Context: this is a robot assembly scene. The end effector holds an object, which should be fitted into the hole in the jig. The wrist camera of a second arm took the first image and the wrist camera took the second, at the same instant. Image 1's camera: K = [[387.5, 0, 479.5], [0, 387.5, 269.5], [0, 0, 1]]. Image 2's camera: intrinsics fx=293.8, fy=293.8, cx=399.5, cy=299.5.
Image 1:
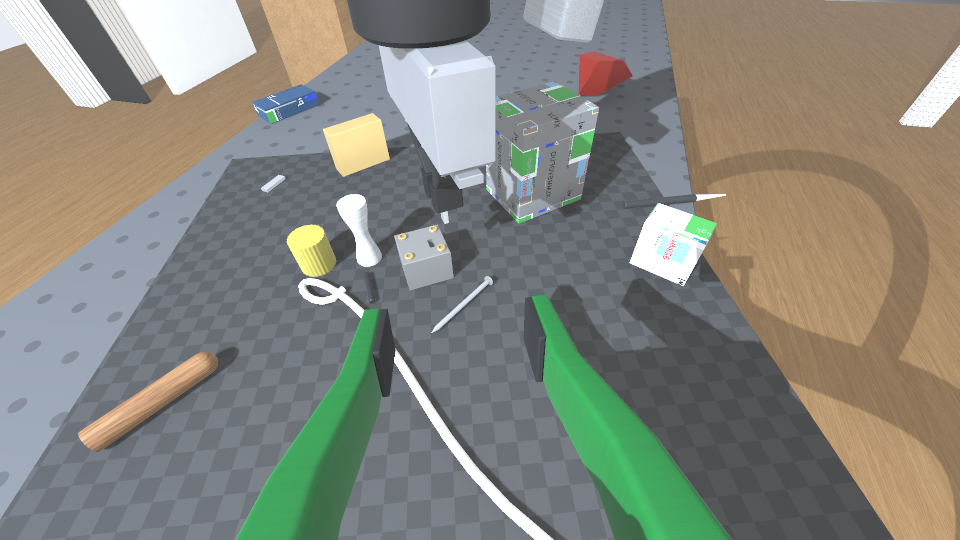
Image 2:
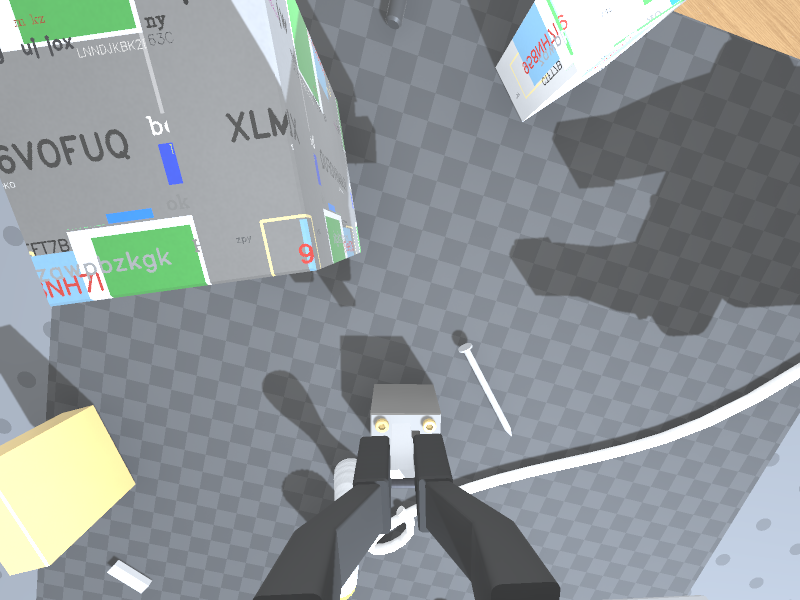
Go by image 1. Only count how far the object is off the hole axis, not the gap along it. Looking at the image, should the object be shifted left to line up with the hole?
Yes
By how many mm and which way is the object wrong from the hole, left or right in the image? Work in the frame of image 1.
12.4 mm right
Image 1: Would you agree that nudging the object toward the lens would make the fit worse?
No
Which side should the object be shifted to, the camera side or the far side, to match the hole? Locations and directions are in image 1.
The camera side, 7.5 mm.
